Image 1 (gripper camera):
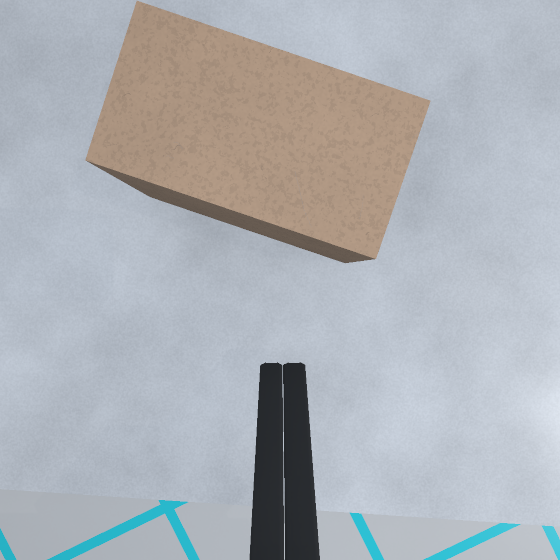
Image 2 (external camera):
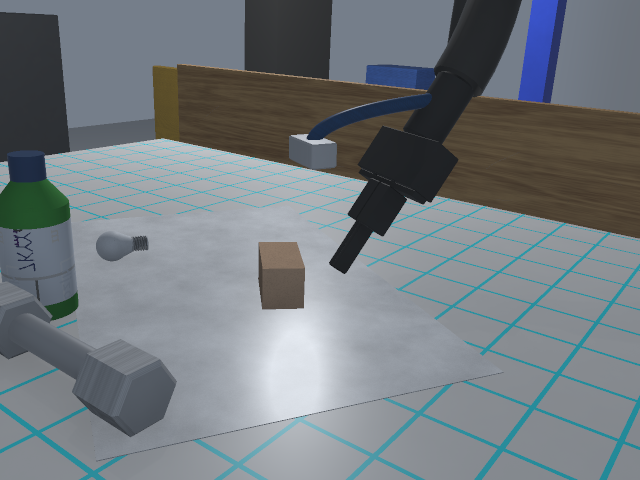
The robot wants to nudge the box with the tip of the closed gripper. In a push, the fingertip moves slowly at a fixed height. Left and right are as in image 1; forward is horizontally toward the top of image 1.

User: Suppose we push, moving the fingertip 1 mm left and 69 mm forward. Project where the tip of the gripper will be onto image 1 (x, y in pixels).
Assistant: (279, 153)

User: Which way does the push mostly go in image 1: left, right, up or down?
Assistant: up

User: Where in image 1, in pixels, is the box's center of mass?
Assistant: (262, 158)

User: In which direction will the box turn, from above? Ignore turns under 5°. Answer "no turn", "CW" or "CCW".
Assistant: CCW

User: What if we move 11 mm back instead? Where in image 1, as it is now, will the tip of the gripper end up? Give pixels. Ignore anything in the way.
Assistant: (283, 412)

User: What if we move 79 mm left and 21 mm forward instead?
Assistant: (28, 310)

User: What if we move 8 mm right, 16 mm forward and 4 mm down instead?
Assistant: (308, 324)
